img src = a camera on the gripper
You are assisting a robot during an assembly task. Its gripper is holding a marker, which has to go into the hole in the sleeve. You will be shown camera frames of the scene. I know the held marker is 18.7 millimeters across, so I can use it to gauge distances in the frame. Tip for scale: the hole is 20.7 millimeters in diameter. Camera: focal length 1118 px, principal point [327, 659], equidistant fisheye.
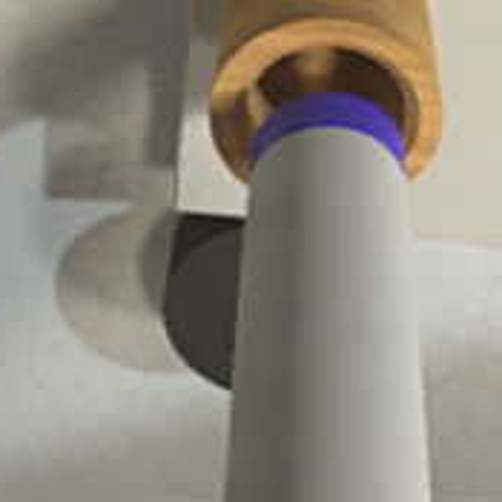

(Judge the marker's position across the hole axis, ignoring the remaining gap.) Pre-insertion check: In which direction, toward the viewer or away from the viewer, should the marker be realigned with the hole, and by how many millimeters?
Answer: Toward the viewer, 0.9 mm
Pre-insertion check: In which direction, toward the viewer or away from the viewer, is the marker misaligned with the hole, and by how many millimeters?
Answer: Away from the viewer, 0.9 mm
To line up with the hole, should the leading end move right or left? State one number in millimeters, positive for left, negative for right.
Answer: 0.1
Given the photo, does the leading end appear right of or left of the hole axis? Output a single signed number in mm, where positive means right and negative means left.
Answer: 0.1
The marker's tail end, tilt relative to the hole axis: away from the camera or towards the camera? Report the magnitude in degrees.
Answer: 0 degrees
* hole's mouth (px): [326, 120]
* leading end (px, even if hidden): [327, 150]
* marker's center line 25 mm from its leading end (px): [327, 276]
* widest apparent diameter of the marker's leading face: 134 px
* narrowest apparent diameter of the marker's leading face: 107 px
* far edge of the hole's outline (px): [326, 184]
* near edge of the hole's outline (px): [326, 51]
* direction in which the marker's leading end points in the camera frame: [0.00, -0.86, 0.50]
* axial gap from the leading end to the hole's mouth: 5.9 mm
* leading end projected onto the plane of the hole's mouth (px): [327, 126]
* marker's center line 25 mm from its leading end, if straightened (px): [327, 276]
